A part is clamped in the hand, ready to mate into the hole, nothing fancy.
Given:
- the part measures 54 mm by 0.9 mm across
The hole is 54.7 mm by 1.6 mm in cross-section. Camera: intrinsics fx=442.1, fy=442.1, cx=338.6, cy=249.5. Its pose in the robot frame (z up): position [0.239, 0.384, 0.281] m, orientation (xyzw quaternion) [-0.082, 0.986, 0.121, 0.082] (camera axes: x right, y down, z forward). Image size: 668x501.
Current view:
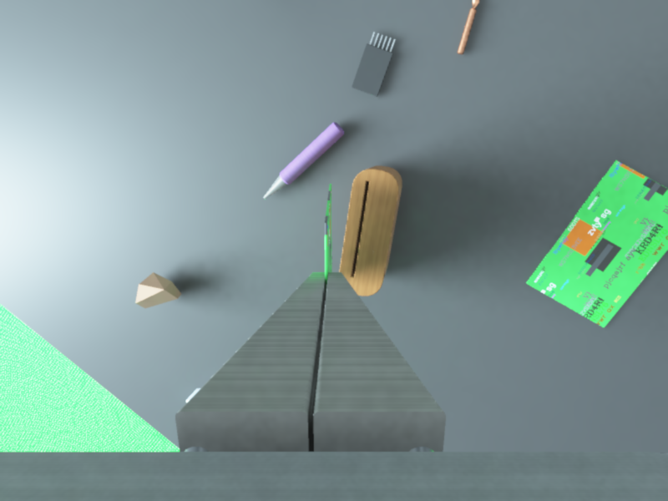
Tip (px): [330, 232]
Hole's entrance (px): [360, 230]
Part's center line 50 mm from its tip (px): [328, 262]
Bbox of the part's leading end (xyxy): [329, 186, 331, 275]
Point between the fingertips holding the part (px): [327, 284]
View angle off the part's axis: 15 degrees
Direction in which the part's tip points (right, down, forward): [0.00, -0.30, 0.95]
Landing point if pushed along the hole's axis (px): [332, 230]
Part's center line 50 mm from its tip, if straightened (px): [308, 253]
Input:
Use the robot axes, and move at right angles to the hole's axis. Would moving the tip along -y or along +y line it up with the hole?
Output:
-y
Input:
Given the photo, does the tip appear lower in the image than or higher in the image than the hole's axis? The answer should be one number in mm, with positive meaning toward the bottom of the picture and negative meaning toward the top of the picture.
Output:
0.8
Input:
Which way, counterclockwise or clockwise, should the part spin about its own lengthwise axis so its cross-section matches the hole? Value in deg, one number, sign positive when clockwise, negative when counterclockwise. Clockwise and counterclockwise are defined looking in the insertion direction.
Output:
8
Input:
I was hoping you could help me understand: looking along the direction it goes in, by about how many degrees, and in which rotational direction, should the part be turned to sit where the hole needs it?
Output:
8° clockwise
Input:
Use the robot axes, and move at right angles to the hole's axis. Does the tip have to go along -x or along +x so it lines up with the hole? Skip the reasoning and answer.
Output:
-x
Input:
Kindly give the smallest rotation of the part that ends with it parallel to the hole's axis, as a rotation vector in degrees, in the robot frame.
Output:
[3, 11, 0]
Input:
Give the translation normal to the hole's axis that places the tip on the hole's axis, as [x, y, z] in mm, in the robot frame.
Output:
[-15.3, -3.0, 0.0]
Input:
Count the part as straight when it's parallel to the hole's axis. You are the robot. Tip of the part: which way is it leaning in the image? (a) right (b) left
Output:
b
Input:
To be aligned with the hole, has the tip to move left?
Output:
No
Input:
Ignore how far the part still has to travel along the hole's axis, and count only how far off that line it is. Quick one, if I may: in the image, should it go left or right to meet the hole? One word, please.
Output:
right
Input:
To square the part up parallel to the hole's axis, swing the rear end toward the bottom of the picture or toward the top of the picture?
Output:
Up
